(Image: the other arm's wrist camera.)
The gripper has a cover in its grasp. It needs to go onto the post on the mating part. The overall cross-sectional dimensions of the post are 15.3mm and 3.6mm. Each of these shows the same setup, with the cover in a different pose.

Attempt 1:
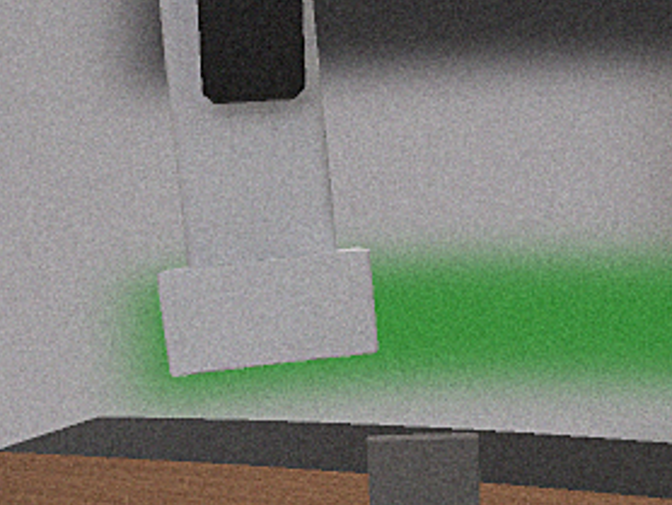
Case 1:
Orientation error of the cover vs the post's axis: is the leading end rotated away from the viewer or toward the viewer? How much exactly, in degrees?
2.2 degrees away
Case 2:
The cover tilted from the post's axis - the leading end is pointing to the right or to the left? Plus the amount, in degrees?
1.8 degrees right
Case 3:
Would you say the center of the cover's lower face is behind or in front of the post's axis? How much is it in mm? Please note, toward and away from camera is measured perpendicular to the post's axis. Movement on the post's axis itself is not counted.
1.6 mm in front
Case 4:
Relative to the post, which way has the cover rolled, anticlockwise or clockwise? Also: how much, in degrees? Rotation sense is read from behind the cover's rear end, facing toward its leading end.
10.3 degrees anticlockwise
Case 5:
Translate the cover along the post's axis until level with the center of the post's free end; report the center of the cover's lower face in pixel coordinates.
[281, 447]

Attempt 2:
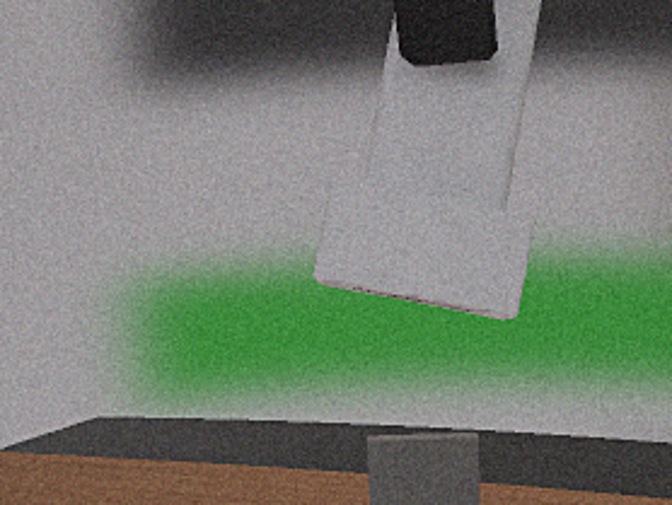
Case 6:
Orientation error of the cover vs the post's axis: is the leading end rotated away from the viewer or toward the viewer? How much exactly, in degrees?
5.8 degrees toward
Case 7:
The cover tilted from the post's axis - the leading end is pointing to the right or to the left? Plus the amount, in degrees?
13.3 degrees left
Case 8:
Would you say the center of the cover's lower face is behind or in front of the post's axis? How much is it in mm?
0.5 mm behind
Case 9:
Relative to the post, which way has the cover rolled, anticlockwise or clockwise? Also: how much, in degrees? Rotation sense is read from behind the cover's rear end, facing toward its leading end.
0.3 degrees anticlockwise
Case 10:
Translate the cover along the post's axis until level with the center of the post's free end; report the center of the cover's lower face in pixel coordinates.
[420, 436]

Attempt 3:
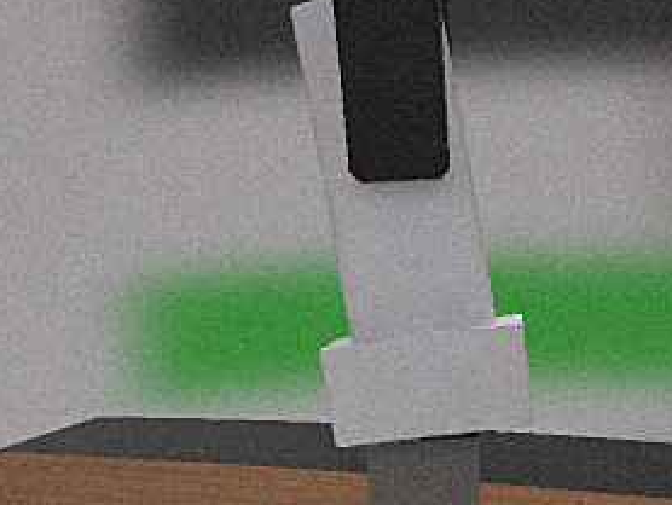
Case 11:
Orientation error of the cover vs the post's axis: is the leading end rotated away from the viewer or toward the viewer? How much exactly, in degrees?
0.0 degrees
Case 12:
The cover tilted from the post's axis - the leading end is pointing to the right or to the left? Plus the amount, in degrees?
6.5 degrees right
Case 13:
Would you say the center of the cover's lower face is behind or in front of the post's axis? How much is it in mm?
0.0 mm
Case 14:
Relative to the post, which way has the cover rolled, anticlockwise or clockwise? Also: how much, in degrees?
7.2 degrees clockwise
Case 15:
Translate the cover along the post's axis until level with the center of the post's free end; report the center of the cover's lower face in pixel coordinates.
[438, 436]

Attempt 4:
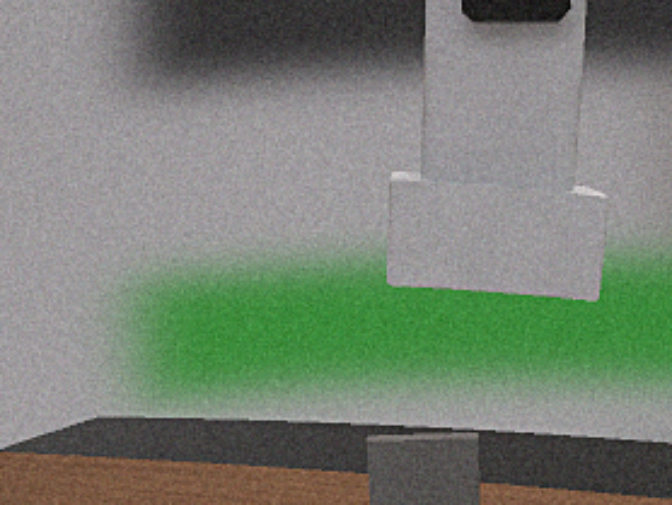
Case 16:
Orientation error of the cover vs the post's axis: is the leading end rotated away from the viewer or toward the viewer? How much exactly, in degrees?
9.6 degrees away
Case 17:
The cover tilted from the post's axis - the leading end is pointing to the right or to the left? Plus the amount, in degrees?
5.9 degrees left
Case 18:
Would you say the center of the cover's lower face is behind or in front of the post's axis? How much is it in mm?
2.4 mm in front
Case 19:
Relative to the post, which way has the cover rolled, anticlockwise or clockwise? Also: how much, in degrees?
0.0 degrees
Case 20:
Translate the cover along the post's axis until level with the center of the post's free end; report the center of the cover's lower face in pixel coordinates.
[493, 439]

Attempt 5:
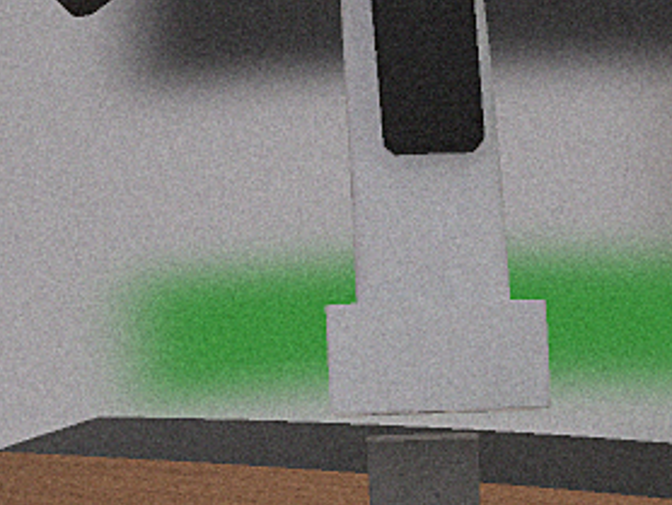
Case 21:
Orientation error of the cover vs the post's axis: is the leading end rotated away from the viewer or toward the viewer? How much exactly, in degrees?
12.3 degrees toward
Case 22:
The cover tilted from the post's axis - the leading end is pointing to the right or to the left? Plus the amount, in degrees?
0.3 degrees right
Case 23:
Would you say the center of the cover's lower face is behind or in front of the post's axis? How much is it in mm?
8.6 mm in front
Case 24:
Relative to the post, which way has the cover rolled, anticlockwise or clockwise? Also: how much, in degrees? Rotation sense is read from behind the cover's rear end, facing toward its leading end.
3.2 degrees anticlockwise
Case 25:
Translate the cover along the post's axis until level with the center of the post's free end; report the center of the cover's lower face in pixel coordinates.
[438, 451]

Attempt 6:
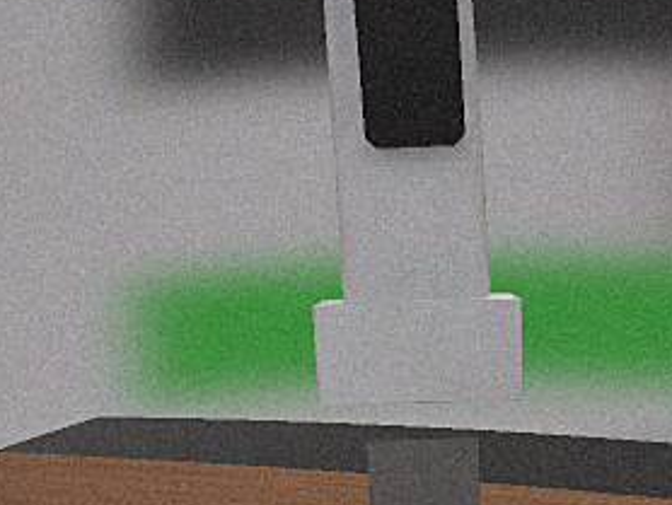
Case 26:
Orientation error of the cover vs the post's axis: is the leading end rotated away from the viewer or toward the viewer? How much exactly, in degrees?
0.0 degrees
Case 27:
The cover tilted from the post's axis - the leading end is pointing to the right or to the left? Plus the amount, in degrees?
0.0 degrees
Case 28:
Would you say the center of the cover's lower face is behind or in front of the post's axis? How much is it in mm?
0.0 mm
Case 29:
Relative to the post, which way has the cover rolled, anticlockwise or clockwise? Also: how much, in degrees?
0.0 degrees
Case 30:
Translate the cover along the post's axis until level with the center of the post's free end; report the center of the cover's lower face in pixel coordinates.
[422, 436]

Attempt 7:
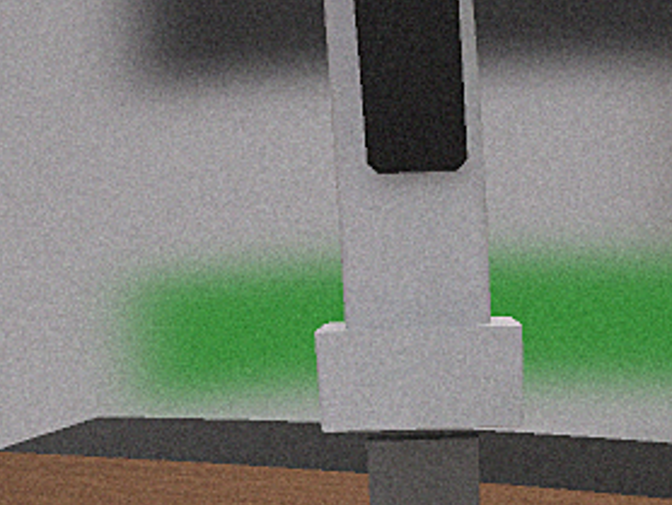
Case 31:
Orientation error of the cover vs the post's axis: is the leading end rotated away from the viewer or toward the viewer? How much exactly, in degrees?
0.4 degrees away
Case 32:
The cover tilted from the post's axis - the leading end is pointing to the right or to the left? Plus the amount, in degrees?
0.0 degrees
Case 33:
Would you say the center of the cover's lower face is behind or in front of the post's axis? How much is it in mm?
0.0 mm
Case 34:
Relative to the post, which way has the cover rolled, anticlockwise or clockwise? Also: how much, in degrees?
0.0 degrees
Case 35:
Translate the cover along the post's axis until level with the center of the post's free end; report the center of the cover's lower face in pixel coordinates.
[422, 436]

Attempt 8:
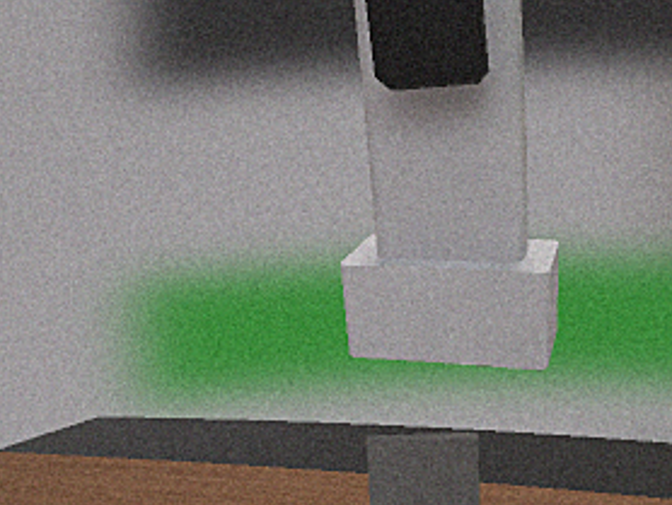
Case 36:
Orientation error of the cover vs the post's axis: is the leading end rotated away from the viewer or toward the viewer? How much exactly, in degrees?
16.9 degrees away
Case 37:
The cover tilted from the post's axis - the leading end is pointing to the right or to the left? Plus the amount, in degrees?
0.1 degrees right
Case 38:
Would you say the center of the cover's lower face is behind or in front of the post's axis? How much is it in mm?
1.6 mm behind
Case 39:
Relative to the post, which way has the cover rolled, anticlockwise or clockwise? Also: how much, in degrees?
14.9 degrees clockwise
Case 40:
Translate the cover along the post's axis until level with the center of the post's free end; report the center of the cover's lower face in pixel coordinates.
[458, 433]
